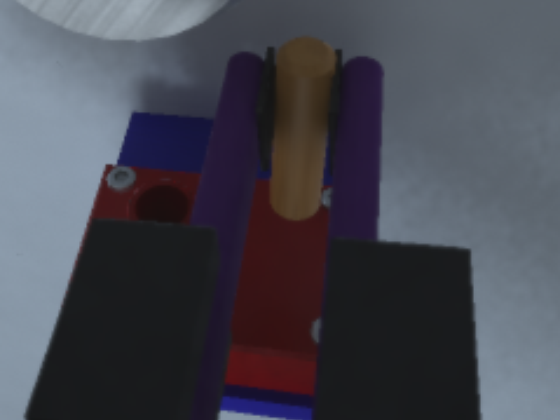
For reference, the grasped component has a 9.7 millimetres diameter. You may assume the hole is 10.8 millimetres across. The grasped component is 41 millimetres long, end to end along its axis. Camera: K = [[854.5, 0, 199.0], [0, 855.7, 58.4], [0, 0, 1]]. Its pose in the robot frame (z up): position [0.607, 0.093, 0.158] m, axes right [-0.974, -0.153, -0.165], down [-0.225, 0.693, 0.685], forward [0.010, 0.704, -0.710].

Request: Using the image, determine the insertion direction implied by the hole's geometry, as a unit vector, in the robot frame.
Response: [-0.21, 0.98, 0.00]
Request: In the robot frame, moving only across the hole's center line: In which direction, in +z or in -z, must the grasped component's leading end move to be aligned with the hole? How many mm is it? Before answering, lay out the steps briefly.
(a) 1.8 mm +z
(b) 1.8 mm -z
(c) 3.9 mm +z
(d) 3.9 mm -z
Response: Move right ≈ -26.1 mm, along [-0.96, -0.21, -0.19]
Move away from the camera ≈ 1.1 mm, along [0.18, 0.04, -0.98]
z: -26.1 × -0.19 + 1.1 × -0.98 = 3.9 mm
=> c
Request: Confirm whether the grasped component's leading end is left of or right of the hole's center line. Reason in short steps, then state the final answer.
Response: Leading end at (294, 203), hole at (161, 206)
Gap along the axis ≈ 0.2 mm
Pushed straight in, it lands at (294, 204)
Its miss has a component of 132.7 px right
Scale that way ≈ 5.08 px/mm
Offset = 132.7 / 5.08 = 26.1 mm
=> right
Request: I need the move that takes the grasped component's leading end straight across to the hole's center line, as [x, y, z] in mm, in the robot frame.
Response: [25.3, 5.5, 3.7]
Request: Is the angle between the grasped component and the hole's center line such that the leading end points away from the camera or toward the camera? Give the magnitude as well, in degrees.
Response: 0°
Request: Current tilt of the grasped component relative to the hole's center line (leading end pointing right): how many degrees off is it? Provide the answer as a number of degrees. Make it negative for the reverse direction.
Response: -2
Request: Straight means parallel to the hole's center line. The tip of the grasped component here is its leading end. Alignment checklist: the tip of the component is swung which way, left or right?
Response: left
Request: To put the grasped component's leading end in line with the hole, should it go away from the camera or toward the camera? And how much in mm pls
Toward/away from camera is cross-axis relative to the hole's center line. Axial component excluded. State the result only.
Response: away, 1.1 mm
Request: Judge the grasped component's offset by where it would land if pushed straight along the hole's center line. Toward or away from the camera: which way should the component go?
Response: Away from the camera
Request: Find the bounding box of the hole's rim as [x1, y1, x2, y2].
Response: [134, 185, 188, 229]
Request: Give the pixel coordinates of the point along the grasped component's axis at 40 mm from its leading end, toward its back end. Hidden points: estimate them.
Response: (306, 55)
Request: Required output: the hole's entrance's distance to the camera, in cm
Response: 17.2 cm
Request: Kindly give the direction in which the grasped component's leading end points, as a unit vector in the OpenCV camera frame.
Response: [0.03, 0.72, 0.69]
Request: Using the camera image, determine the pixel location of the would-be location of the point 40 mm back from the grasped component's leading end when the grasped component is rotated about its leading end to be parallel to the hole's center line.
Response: (299, 54)
